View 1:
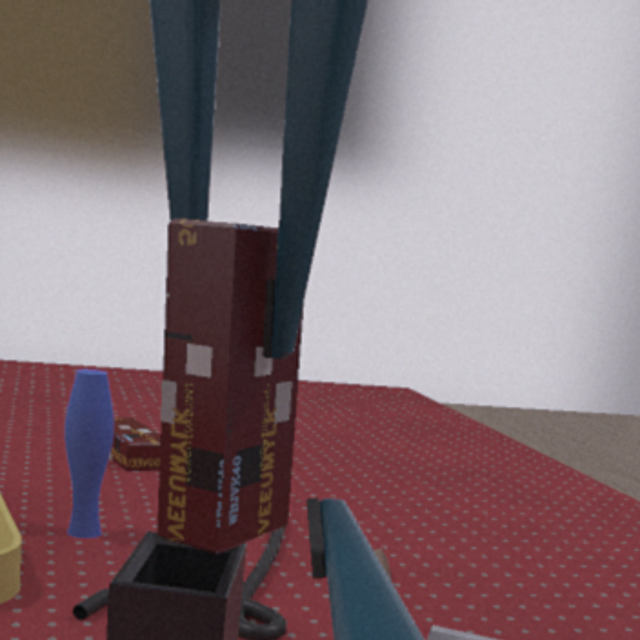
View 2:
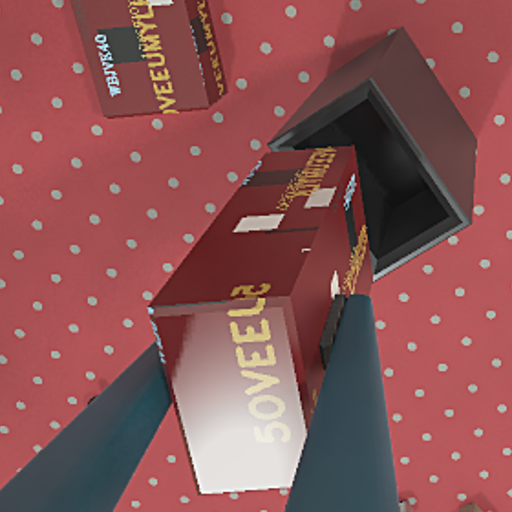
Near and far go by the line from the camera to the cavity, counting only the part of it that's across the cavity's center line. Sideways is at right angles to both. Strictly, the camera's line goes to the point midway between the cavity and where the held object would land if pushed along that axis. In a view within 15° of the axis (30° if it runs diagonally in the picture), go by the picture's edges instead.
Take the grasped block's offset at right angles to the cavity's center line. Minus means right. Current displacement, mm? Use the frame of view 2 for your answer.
6 mm
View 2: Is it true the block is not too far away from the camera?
No
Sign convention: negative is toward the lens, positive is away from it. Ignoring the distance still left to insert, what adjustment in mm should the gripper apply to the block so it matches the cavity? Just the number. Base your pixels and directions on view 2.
-7
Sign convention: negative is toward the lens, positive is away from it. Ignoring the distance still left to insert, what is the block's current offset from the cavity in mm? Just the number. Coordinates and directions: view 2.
7
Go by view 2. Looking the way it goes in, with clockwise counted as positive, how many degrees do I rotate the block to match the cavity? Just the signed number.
-28
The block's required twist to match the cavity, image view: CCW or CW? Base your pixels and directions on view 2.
CCW
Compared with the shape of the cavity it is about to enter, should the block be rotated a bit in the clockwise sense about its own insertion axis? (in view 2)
No
